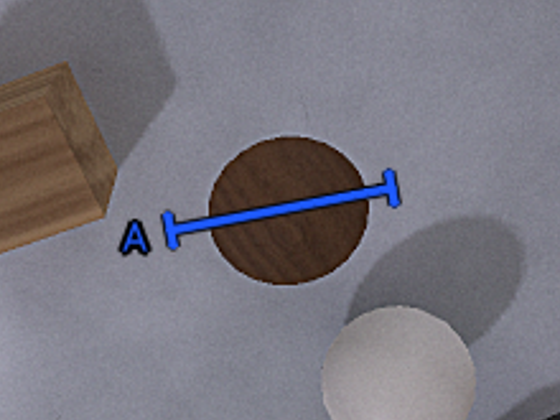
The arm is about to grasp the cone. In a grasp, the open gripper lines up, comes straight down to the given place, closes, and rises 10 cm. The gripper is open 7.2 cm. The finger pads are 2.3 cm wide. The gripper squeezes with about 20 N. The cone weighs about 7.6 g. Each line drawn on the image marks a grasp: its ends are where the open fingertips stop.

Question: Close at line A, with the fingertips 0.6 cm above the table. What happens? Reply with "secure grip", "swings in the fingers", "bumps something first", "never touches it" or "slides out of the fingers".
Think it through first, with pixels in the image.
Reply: Open fingertips: (170, 230) and (391, 188)
Way in: clear.
The fingers overlap it by 0.9 cm from their tips.
They meet a corner or a slope.
That's too steep for friction to hold.
Answer: slides out of the fingers
